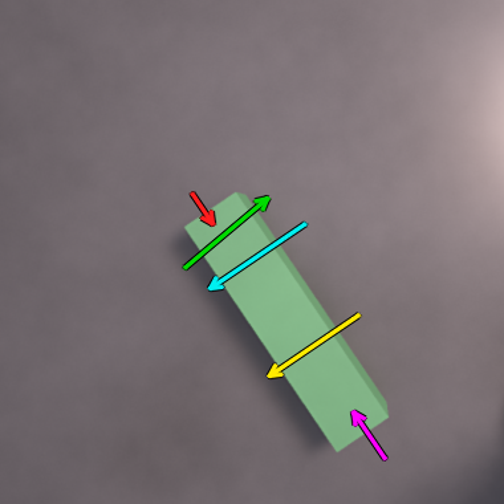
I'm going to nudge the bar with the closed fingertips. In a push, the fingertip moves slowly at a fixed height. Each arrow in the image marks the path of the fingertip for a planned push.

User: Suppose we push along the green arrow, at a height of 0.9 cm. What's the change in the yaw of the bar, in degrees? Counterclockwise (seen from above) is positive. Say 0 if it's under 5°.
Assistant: -31
